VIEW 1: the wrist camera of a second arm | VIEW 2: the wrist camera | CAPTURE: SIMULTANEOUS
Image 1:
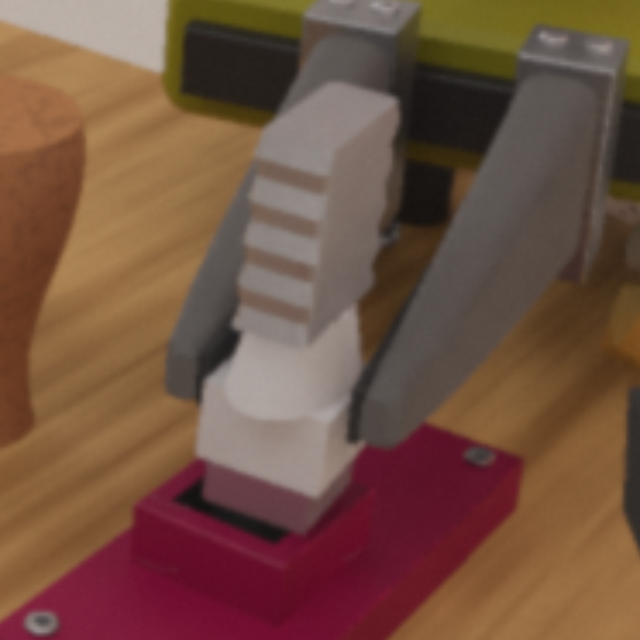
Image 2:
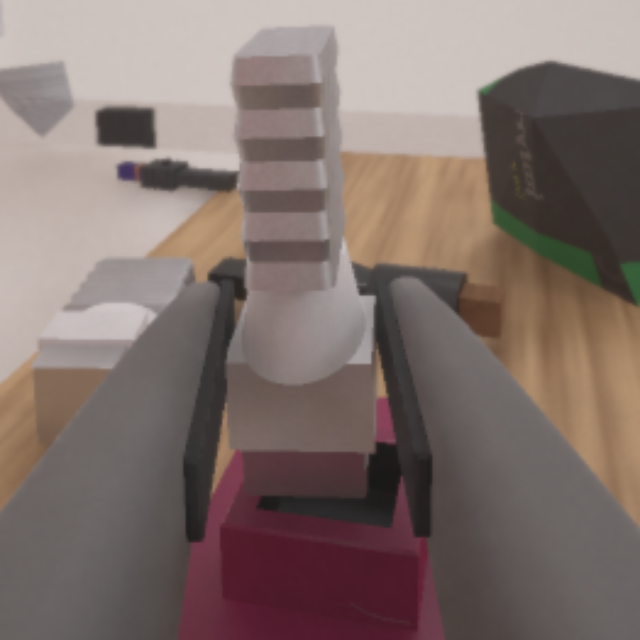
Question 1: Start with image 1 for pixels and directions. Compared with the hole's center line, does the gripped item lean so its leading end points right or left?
Left

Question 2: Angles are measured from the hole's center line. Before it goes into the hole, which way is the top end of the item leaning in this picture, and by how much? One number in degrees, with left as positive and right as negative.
-2.3°

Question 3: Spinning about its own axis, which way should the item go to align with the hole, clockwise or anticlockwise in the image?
It should go clockwise.

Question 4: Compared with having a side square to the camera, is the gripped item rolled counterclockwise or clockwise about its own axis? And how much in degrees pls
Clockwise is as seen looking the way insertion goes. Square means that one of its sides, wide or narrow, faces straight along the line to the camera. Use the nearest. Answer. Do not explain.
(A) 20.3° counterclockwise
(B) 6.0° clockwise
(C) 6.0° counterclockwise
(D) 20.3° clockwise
D

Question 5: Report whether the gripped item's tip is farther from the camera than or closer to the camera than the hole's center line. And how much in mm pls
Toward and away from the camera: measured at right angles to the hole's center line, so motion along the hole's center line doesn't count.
1.7 mm closer

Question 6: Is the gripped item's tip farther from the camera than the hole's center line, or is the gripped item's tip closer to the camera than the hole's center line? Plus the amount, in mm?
1.7 mm closer

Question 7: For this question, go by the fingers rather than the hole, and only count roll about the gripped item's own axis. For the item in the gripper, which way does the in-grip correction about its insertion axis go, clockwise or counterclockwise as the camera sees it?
counterclockwise

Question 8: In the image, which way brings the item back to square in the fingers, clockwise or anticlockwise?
anticlockwise

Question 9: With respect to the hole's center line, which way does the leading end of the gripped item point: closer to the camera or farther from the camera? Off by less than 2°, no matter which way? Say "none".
none

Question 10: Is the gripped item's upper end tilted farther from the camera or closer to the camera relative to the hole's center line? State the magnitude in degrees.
0.9° farther

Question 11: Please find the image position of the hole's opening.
[256, 495]

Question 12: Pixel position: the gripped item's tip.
[276, 493]

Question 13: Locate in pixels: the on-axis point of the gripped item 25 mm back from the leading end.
[299, 338]

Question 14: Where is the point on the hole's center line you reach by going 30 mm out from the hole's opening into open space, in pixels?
[273, 310]

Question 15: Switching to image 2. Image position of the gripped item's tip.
[311, 459]

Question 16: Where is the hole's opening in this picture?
[335, 475]

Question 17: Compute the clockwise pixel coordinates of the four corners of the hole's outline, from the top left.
[289, 430], [407, 445], [391, 528], [255, 508]

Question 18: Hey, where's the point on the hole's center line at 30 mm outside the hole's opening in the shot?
[332, 263]

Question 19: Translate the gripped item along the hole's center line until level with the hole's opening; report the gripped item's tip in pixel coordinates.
[311, 471]

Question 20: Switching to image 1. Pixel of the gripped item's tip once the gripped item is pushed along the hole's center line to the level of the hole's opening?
[275, 504]

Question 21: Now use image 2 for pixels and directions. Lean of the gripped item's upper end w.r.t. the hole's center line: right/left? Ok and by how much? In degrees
2.0° left

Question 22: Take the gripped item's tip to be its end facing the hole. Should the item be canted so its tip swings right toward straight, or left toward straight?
Left
